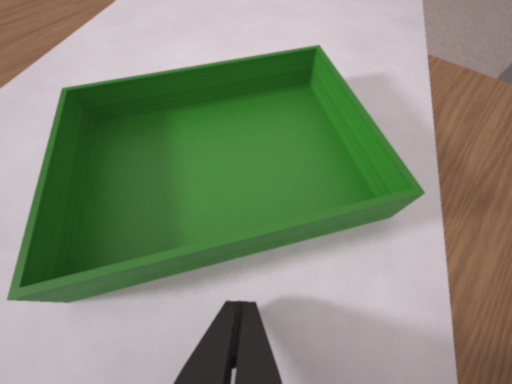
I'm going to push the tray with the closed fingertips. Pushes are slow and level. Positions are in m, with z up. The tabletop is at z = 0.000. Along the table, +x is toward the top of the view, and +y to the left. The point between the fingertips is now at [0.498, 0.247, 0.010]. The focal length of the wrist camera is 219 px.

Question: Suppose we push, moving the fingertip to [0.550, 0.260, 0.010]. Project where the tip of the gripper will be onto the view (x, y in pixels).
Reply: [224, 214]

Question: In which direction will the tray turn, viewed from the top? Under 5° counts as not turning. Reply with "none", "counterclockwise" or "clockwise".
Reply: none
